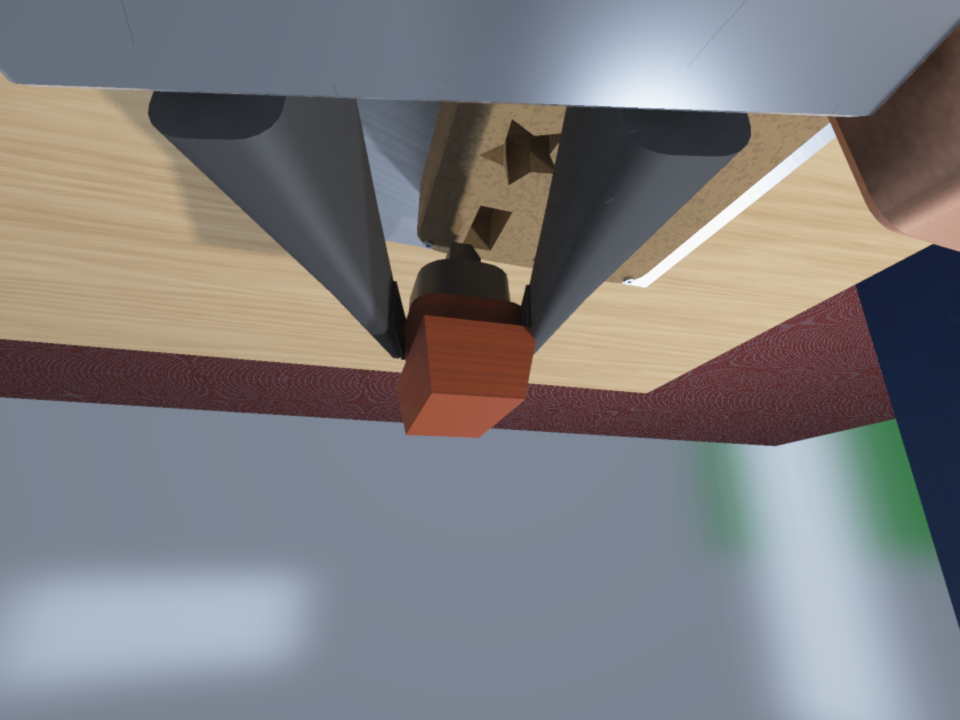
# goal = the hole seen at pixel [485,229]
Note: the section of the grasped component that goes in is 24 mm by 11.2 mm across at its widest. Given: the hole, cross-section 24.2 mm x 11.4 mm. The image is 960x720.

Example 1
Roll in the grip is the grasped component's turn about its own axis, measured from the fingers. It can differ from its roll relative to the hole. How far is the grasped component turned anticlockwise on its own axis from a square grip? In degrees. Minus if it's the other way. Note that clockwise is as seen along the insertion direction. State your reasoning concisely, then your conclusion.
Across its tip, its midline runs from [446, 254] to [465, 257]
Square in the fingers, that would run from [446, 255] to [466, 255]
So it's rolled about 15° clockwise
Answer: -15
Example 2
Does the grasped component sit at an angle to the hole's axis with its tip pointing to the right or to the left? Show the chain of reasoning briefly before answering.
Tip at [456, 255]
50 mm back along its center line: [458, 381]
If it were straight, that would be at [451, 383]
The difference has a component of 6.7 px to the right
At about 3.0 px/mm, that's 6.7 / 3.0 = 2.2 mm
Its back end leans asin(2.2 / 50) = 3° that way, so its tip points to the left
Answer: left
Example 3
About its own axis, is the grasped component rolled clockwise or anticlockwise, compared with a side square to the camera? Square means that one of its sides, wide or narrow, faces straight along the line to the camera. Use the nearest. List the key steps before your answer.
Across its tip, its midline runs from [446, 254] to [465, 257]
Square to the camera, that would run from [446, 255] to [466, 255]
So it's rolled about 15° clockwise
Answer: clockwise
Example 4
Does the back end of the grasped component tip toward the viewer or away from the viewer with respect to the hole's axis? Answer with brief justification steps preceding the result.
If it were straight, the grasped component would be seen about 57° from end-on
It's seen about 55° from end-on
Its back end leans 57 - 55 = 2° toward the viewer, so its tip points away from the viewer
Answer: toward
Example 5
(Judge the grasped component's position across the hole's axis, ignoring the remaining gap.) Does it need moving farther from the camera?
No.
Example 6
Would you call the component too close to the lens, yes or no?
No
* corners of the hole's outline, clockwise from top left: [480, 205], [512, 212], [490, 250], [461, 245]
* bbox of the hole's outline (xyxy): [461, 205, 512, 250]
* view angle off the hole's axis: 54°
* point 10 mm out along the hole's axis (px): [485, 253]
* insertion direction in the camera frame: [0.01, -0.93, 0.36]
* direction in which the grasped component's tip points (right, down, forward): [-0.03, -0.92, 0.39]
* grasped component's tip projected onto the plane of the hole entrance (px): [456, 244]
